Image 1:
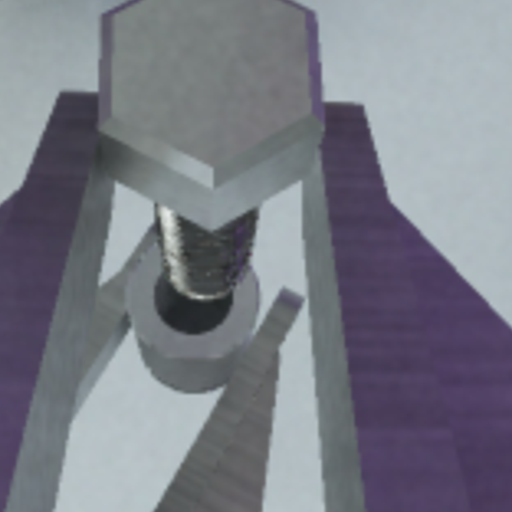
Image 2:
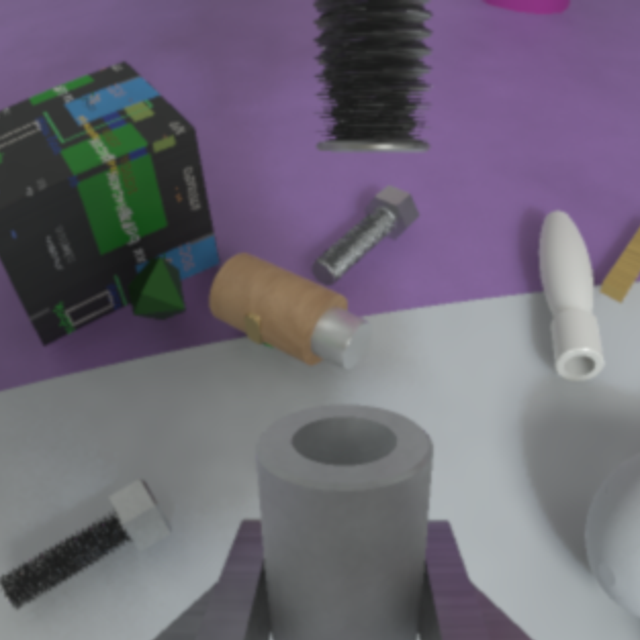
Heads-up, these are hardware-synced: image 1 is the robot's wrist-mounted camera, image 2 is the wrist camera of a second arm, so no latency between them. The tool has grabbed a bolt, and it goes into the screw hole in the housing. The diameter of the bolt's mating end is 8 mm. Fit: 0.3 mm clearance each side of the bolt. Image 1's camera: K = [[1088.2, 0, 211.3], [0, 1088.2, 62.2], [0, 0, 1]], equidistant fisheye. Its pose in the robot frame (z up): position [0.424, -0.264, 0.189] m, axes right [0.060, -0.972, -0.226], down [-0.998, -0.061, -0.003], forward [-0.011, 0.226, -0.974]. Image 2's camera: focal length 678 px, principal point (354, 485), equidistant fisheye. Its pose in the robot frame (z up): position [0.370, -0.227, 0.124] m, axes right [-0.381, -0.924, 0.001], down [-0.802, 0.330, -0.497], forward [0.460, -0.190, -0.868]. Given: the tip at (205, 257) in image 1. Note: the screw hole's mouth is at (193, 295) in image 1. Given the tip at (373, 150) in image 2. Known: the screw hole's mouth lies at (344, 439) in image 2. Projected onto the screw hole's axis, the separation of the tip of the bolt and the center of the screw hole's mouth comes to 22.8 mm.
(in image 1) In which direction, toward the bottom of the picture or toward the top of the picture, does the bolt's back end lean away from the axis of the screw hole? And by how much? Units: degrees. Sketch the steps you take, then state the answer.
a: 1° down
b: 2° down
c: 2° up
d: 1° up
Tip at (205, 257)
30 mm back along its center line: (209, 111)
If it were straight, that would be at (207, 126)
The difference has a component of 14.4 px toward the top of the picture
At about 15.28 px/mm, that's 14.4 / 15.28 = 0.9 mm
Its back end leans asin(0.9 / 30) = 2° that way, so its tip points toward the bottom of the picture
Answer: c

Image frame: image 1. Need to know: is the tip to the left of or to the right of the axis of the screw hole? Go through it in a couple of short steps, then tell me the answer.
Tip at (205, 257), screw hole at (193, 295)
Gap along the axis ≈ 22.8 mm
Pushed straight in, it lands at (204, 313)
Its miss has a component of 11.0 px to the right
Scale that way ≈ 9.42 px/mm
Offset = 11.0 / 9.42 = 1.2 mm
Answer: Right

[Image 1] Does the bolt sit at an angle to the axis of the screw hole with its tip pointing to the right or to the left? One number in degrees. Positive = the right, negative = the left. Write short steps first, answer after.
Tip at (205, 257)
30 mm back along its center line: (209, 111)
If it were straight, that would be at (207, 126)
The difference has a component of 1.5 px to the right
At about 16.54 px/mm, that's 1.5 / 16.54 = 0.1 mm
Its back end leans asin(0.1 / 30) = 0° that way
Answer: 0

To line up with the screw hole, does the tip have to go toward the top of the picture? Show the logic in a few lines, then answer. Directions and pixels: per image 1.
Tip at (205, 257), screw hole at (193, 295)
Gap along the axis ≈ 22.8 mm
Pushed straight in, it lands at (204, 313)
Its miss has a component of 17.3 px toward the bottom of the picture
Scale that way ≈ 9.11 px/mm
Offset = 17.3 / 9.11 = 1.9 mm
Answer: Yes
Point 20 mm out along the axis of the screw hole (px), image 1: (192, 244)
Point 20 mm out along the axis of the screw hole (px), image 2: (344, 188)
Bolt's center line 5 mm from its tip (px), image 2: (373, 78)
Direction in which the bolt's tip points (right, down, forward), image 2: [0.01, 0.87, 0.50]
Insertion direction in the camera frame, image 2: [-0.01, 0.85, 0.52]
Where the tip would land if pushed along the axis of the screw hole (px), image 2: (368, 446)

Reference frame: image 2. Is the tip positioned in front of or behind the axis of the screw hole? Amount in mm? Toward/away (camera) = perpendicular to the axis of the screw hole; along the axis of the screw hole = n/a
In front, 1.1 mm
